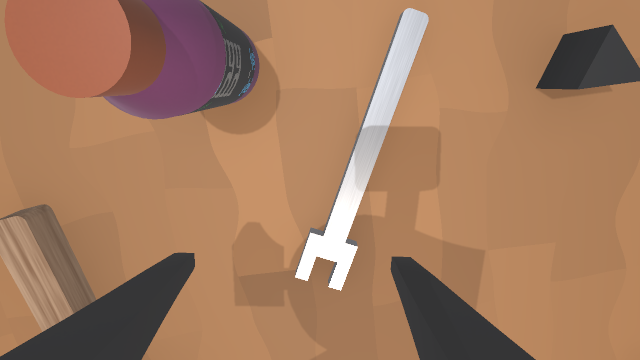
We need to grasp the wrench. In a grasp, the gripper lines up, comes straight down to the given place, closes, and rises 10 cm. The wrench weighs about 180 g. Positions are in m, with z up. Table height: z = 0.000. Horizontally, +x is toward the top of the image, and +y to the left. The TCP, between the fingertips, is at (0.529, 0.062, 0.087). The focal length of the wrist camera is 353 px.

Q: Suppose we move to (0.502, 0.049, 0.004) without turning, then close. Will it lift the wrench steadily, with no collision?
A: Yes.

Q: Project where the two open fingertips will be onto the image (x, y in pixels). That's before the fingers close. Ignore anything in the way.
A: (262, 234) and (382, 237)

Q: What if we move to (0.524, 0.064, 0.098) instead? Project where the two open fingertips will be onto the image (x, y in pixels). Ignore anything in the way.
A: (180, 285) and (391, 289)

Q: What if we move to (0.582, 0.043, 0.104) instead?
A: (221, 126) and (472, 132)

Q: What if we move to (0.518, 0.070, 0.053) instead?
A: (203, 244) and (358, 247)

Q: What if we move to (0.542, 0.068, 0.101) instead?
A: (160, 243) and (383, 247)
